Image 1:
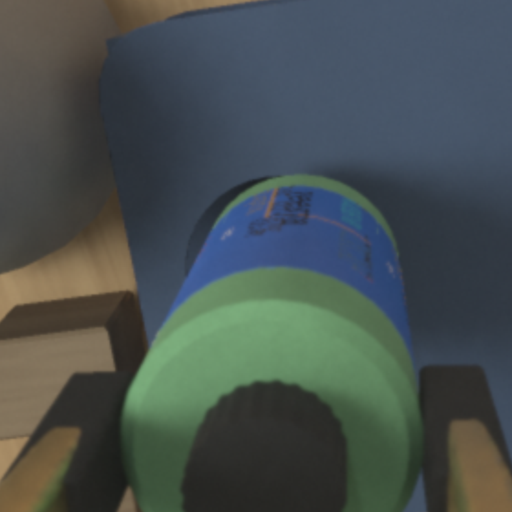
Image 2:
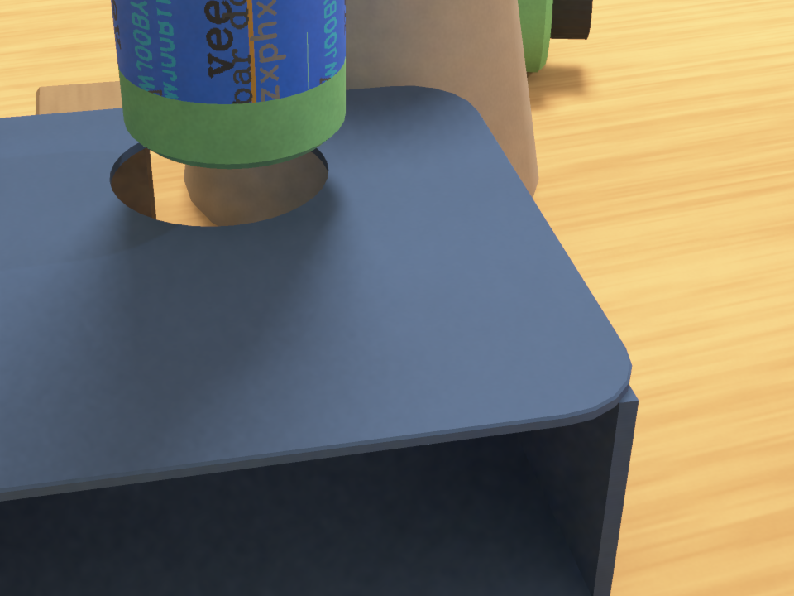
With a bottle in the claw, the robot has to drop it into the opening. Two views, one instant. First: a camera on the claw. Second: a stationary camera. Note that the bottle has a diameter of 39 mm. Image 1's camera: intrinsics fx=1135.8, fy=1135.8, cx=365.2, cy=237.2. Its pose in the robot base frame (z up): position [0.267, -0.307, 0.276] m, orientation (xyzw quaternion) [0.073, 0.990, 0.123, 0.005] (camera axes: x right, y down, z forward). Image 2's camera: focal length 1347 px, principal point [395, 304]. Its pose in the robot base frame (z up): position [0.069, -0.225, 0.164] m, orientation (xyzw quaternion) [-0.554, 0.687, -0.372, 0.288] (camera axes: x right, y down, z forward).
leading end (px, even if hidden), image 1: [302, 268]
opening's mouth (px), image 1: [281, 269]
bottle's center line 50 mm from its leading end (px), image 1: [287, 354]
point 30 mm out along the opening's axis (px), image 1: [270, 313]
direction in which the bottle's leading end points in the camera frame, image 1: [-0.01, -0.24, 0.97]
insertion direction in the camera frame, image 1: [-0.01, -0.24, 0.97]
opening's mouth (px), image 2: [219, 171]
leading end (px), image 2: [236, 122]
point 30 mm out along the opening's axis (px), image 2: [210, 18]
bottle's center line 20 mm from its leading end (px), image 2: [230, 15]
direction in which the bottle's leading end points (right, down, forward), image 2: [-0.02, 0.83, 0.56]
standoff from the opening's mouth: 12.4 mm
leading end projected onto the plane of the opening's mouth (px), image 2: [239, 184]
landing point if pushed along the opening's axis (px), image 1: [305, 252]
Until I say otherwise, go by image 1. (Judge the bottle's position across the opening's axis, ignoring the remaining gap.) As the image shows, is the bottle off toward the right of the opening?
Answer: Yes
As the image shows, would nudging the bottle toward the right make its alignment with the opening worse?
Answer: Yes
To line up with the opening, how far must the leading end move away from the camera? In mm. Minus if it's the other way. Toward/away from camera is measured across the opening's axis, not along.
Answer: +4.7
